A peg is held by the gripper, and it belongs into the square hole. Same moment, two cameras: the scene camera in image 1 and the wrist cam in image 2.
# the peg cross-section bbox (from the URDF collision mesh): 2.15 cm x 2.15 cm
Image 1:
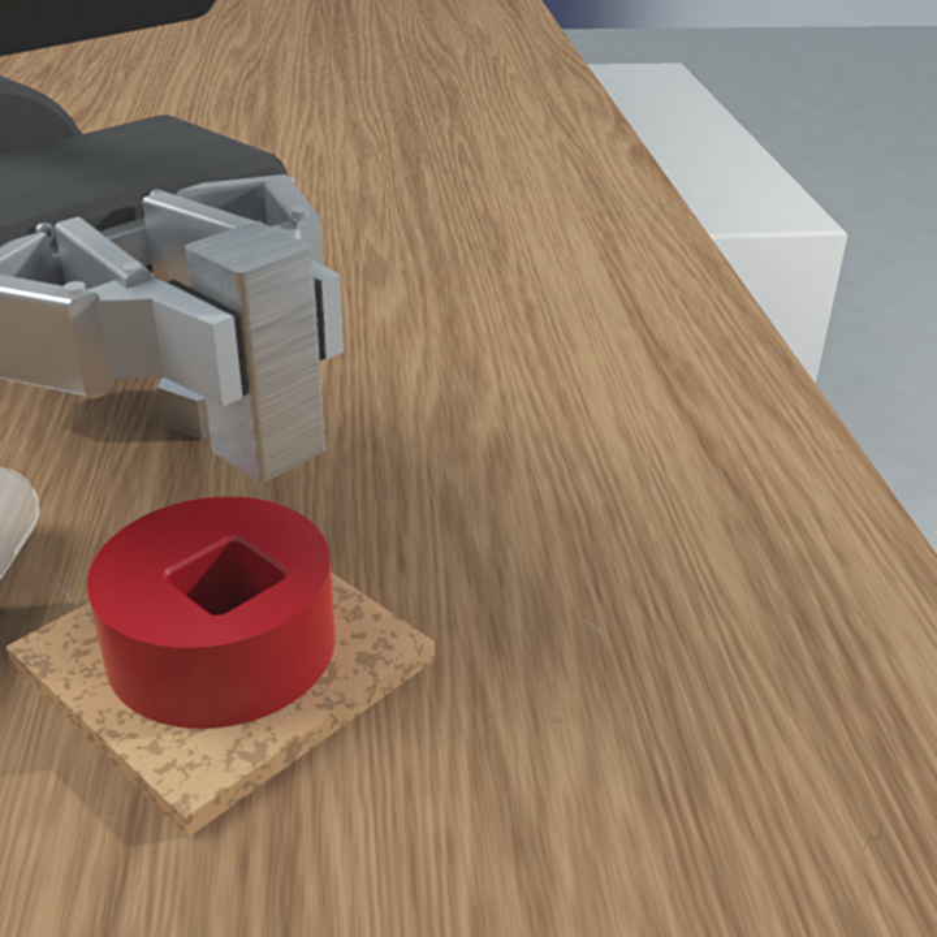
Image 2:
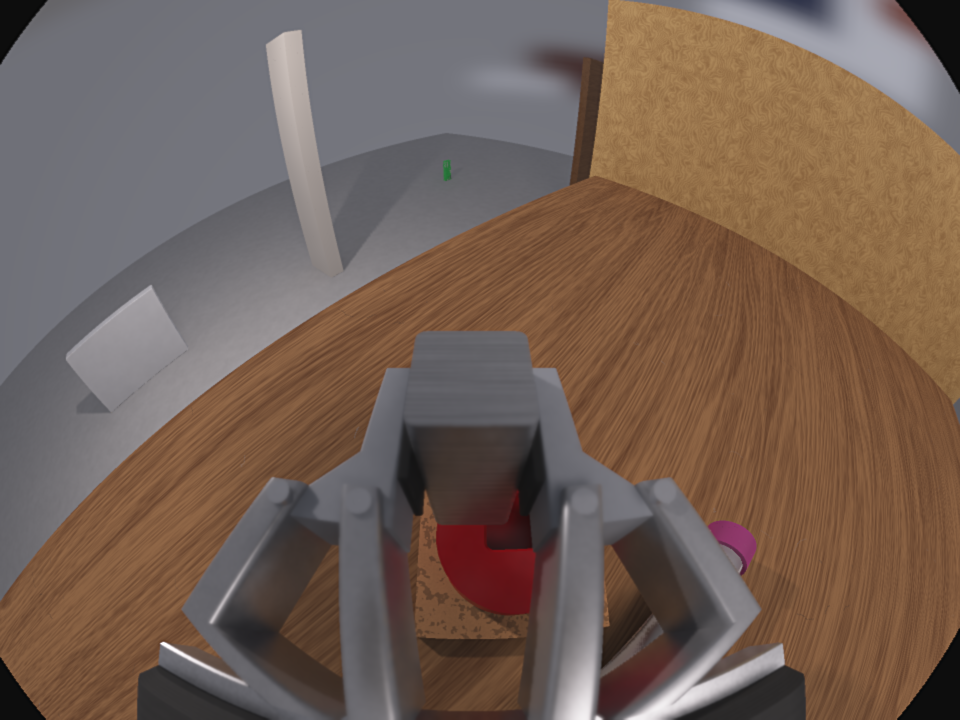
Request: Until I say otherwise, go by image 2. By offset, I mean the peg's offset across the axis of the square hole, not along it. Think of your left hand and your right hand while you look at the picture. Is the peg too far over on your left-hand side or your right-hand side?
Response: It's too far over on the left-hand side.
